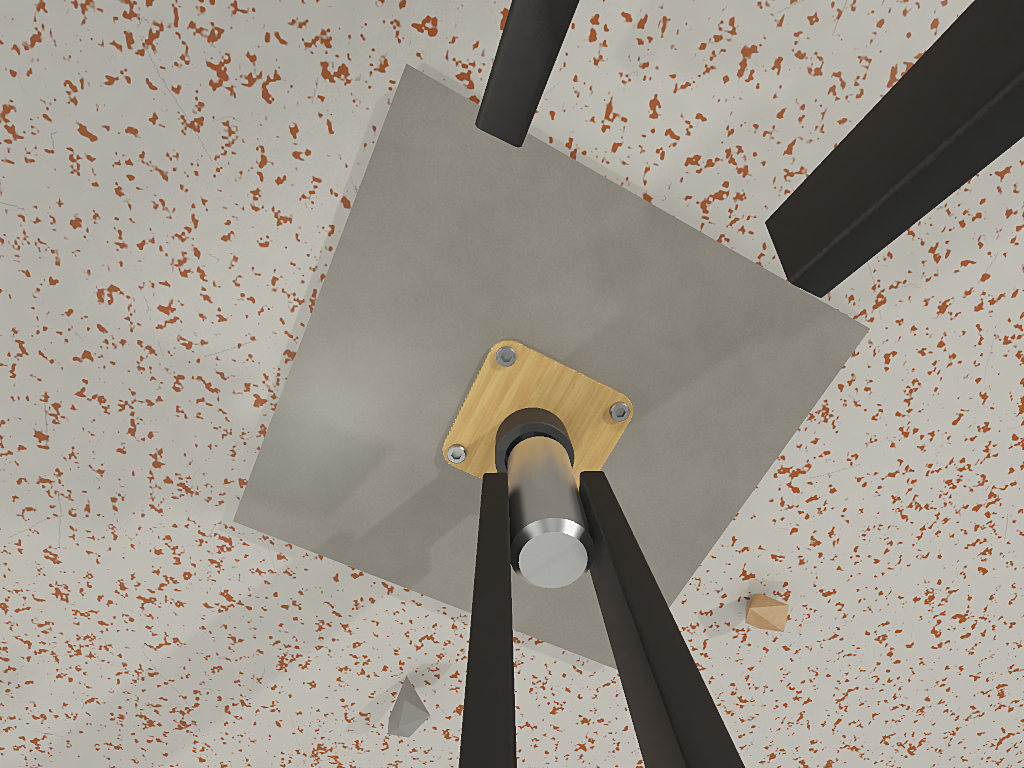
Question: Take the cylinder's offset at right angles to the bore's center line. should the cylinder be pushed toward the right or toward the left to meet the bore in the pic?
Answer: toward the left

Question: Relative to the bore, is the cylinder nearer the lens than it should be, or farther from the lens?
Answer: Nearer

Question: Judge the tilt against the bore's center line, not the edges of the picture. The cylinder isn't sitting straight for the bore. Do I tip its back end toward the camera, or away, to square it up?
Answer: Toward

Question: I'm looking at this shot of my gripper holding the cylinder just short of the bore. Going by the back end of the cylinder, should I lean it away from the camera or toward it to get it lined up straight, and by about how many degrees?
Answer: Toward the camera, 3°

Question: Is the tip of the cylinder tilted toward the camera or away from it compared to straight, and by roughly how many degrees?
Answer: Toward the camera, 3°
